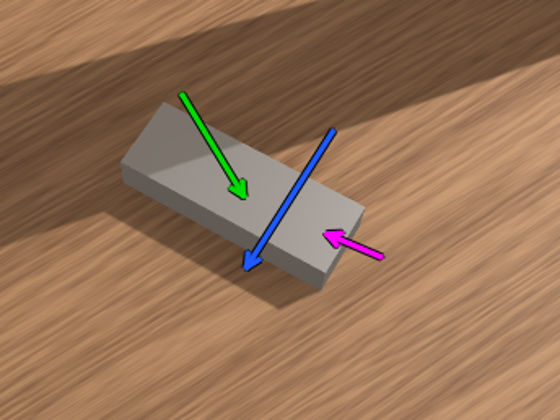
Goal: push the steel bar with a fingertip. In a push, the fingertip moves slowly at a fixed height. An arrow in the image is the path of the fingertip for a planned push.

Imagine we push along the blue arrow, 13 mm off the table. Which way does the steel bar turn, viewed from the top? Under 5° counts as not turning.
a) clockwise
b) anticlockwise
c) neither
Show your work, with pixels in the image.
The push goes from (332, 131) to (246, 267).
In the image, it goes mostly down.
The center of mass is at (241, 194).
The push's line passes right of the center of mass.
Pushing down, right of the center of mass, turns it clockwise.
Answer: a
